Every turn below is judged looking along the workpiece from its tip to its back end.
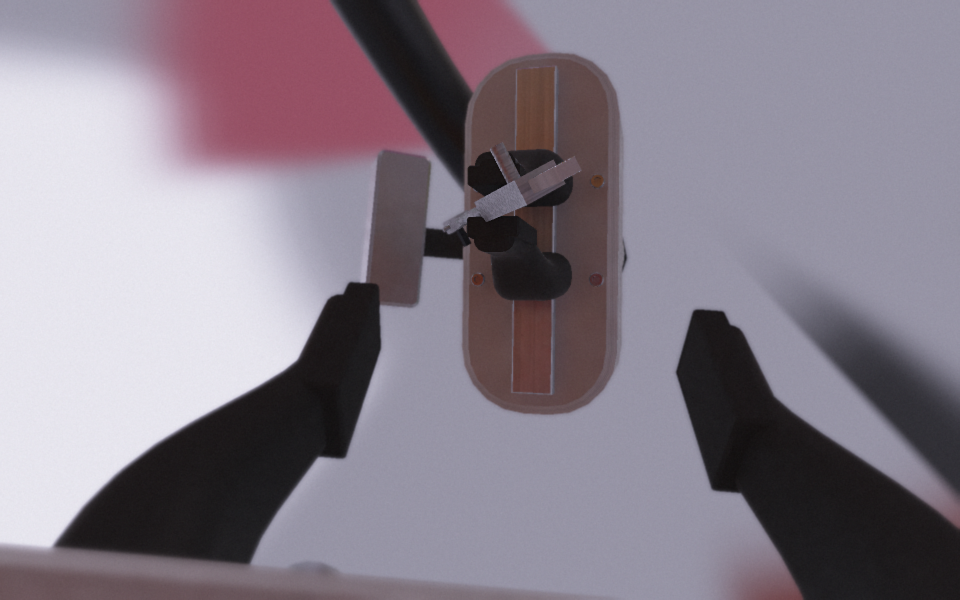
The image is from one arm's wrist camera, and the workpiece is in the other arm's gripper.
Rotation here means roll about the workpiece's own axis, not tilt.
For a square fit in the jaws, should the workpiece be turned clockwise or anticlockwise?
Clockwise
